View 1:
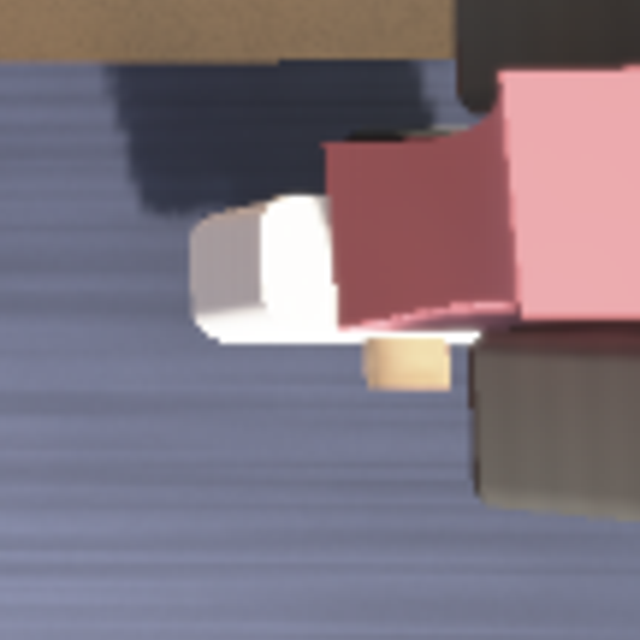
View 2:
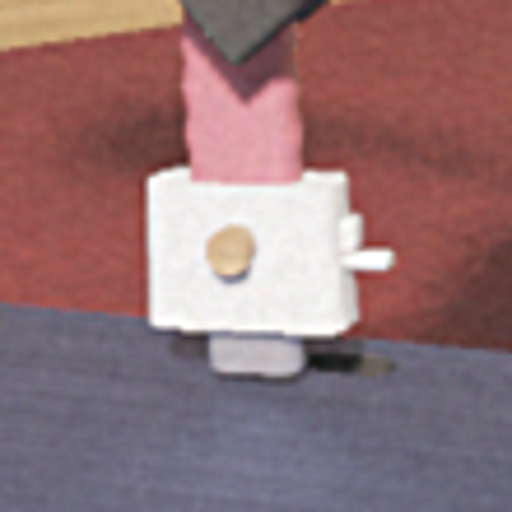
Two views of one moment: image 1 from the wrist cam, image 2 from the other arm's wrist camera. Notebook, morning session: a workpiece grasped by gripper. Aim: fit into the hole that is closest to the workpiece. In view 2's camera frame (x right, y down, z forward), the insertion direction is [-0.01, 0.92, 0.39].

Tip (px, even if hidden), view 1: (328, 281)
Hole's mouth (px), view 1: (417, 169)
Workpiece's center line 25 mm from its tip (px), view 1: (440, 262)
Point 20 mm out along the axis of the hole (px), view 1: (531, 161)
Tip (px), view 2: (257, 367)
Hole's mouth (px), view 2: (343, 363)
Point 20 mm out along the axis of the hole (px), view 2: (341, 216)
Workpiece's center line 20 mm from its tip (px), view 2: (249, 212)
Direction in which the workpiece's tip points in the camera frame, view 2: [0.02, 0.95, 0.30]
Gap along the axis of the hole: 2.1 mm
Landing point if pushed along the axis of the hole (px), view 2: (258, 383)
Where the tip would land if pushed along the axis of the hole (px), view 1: (319, 280)

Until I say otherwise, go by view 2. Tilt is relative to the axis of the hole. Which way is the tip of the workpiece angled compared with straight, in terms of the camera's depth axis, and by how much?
Toward the camera, 5°

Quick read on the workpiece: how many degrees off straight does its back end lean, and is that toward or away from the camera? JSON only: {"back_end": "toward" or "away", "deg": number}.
{"back_end": "away", "deg": 5}

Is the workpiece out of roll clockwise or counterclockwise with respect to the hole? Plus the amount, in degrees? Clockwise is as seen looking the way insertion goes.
0 degrees

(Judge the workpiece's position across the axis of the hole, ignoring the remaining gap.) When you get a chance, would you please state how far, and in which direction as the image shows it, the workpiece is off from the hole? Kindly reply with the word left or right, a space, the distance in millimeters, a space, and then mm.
left 11.0 mm

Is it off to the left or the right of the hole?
left

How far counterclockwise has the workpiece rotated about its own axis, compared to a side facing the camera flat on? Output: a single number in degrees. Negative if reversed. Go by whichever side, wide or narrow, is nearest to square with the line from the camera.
-20

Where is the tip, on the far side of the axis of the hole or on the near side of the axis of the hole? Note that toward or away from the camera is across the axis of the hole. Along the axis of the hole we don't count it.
Near side

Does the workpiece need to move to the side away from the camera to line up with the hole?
Yes

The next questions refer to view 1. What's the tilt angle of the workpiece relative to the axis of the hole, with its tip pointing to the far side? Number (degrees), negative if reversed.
3

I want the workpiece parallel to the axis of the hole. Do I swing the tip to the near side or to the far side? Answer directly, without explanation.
Near side
